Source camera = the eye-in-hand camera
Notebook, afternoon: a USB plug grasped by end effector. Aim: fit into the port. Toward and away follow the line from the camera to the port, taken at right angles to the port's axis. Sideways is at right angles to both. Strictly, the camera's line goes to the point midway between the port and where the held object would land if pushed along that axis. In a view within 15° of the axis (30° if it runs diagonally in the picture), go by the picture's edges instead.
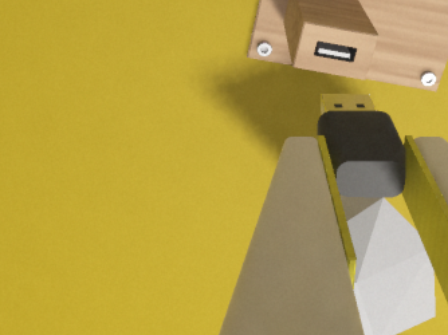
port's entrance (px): (335, 51)
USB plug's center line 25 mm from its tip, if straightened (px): (367, 166)
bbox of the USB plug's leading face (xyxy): [320, 93, 369, 109]
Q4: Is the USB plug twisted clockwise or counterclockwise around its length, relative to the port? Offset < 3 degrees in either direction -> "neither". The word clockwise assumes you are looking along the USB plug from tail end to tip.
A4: counterclockwise
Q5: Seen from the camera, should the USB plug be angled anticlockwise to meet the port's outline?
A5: No
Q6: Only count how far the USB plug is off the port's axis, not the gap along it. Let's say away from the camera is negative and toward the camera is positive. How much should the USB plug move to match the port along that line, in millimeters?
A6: -2.1 mm
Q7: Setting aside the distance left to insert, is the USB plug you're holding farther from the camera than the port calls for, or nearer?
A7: Nearer
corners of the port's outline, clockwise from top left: (317, 40), (357, 48), (353, 62), (313, 55)
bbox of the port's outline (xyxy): [313, 40, 357, 62]
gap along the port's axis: 29.9 mm
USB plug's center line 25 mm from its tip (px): (366, 165)
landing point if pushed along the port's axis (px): (326, 48)
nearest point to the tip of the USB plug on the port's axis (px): (355, 105)
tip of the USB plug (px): (344, 101)
